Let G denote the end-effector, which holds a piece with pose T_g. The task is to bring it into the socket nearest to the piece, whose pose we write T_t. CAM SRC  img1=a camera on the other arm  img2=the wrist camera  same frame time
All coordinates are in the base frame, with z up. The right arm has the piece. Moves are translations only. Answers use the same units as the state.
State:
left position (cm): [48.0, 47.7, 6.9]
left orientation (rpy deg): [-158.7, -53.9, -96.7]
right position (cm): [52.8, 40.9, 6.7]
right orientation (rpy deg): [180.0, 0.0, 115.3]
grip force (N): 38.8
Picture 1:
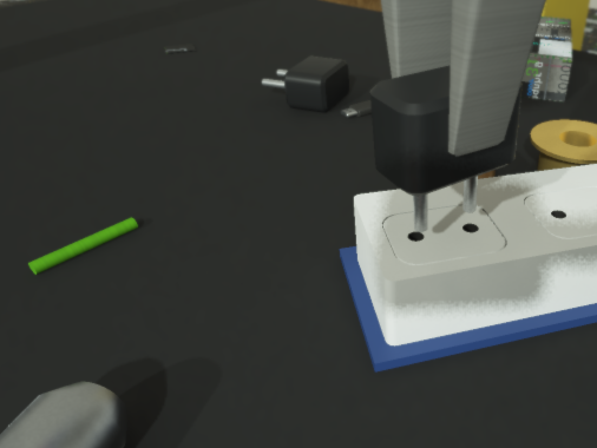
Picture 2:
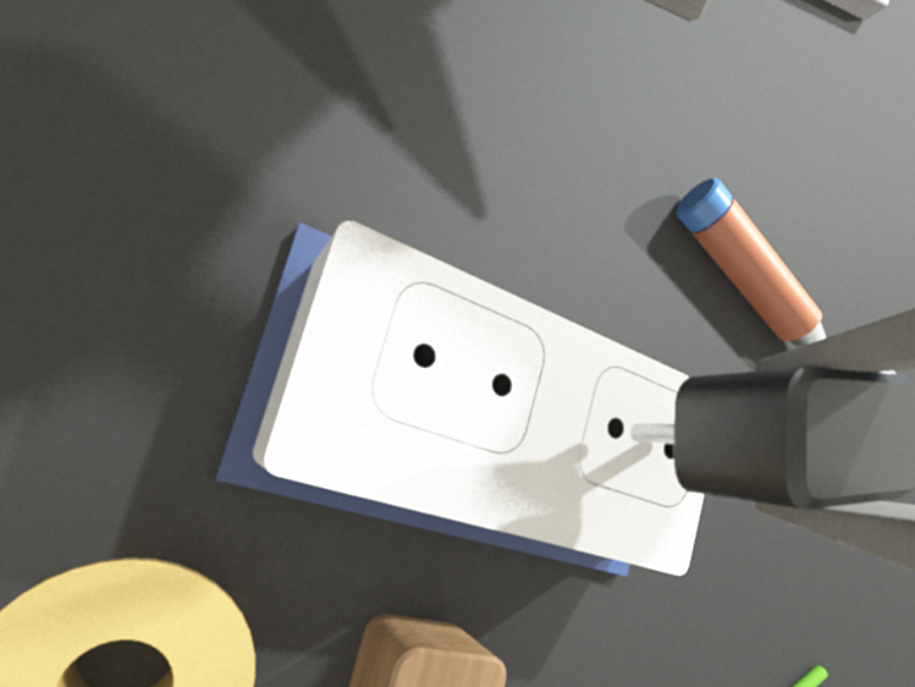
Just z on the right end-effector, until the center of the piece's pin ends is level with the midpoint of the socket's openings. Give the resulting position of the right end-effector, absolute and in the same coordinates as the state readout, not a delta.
[52.8, 40.9, 6.1]

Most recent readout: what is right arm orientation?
[180.0, 0.0, 115.3]
